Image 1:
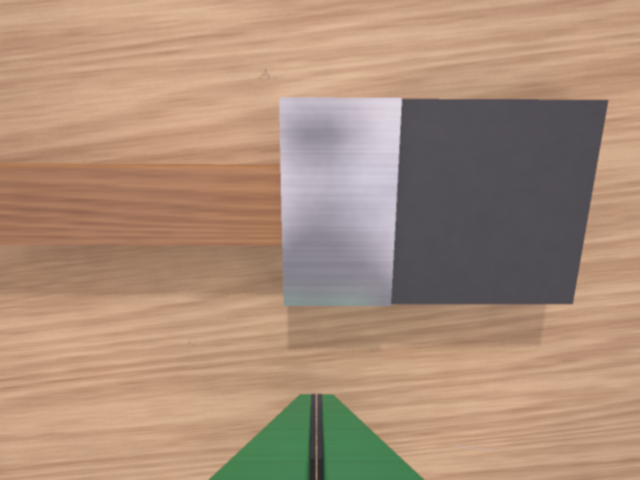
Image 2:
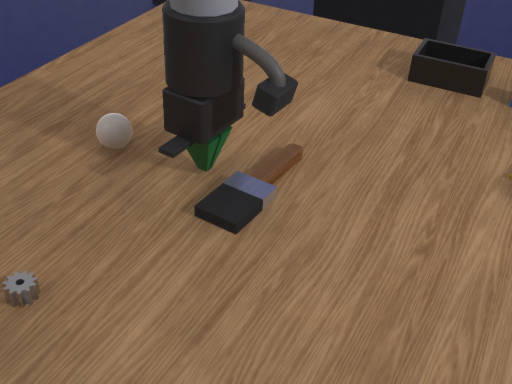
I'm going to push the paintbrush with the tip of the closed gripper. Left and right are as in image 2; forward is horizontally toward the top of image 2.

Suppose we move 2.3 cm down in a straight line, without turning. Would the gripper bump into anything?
Yes
